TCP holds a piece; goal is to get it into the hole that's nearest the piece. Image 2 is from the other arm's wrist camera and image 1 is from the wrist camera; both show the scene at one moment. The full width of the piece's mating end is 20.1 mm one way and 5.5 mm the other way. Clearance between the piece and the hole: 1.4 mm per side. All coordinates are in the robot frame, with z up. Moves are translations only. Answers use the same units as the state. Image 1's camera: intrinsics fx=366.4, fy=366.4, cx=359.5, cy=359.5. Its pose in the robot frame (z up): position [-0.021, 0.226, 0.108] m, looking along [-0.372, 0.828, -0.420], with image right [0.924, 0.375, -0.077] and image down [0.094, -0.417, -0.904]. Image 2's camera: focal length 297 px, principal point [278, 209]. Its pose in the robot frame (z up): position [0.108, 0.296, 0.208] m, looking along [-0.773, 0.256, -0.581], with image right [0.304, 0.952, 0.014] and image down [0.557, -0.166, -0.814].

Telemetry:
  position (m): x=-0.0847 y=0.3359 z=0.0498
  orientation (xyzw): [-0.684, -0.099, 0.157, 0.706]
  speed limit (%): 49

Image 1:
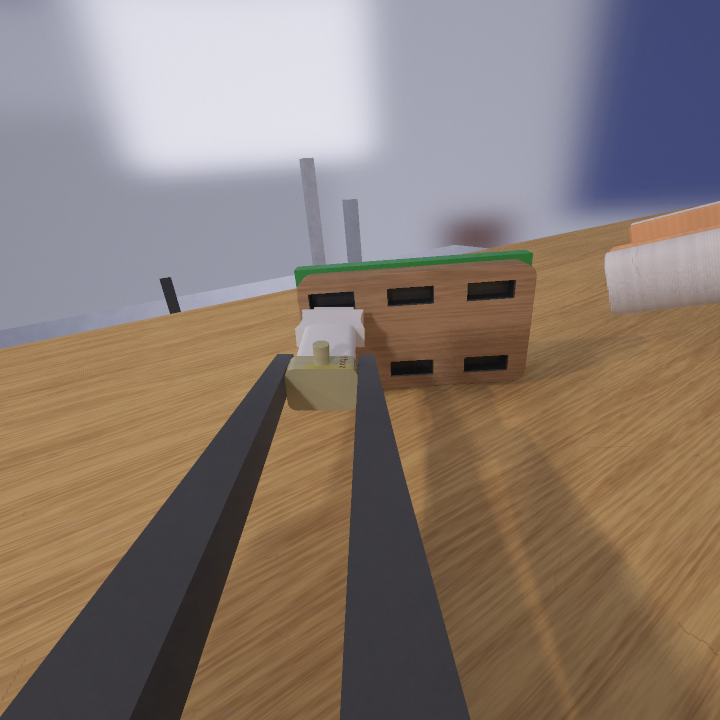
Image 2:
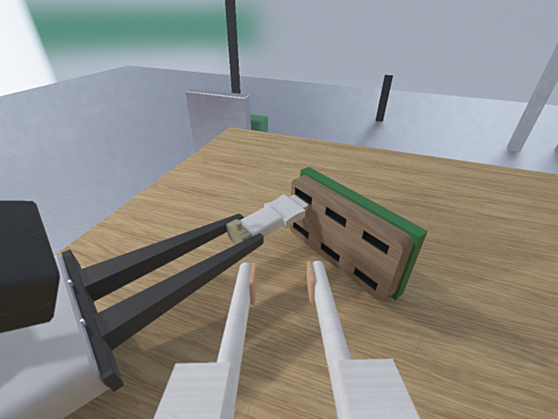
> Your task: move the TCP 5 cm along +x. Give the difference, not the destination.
x=0.0500 y=0.0000 z=0.0000
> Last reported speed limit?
49%
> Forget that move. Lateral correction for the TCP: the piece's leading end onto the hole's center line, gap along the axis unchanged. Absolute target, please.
x=-0.0857 y=0.3355 z=0.0542
